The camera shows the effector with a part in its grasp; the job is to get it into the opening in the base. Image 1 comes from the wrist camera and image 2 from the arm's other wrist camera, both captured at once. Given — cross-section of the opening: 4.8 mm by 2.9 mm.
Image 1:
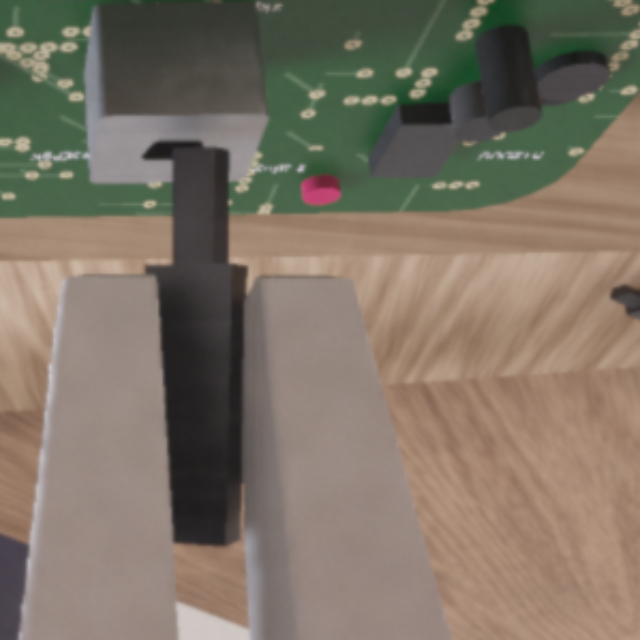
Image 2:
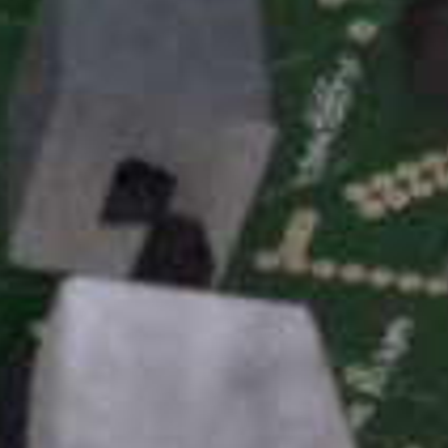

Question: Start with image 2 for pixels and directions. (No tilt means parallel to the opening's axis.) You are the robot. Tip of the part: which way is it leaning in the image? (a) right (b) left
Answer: a
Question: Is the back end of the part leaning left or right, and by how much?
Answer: Left, 20°
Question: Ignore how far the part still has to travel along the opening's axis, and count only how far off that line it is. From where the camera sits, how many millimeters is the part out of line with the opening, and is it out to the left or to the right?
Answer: 2 mm, to the right
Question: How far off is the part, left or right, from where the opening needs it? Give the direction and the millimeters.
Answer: 2 mm right
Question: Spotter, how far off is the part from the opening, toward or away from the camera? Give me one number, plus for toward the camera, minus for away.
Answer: -2 mm
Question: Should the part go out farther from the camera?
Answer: No
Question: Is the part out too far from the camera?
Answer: Yes
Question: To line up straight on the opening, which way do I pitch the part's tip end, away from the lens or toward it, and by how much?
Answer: Toward the lens, 7°
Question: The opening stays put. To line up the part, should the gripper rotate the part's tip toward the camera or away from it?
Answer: Rotate the tip 7° toward the camera.
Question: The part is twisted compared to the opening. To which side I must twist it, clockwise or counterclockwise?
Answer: Clockwise
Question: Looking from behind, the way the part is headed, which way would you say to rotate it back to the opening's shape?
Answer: Clockwise.
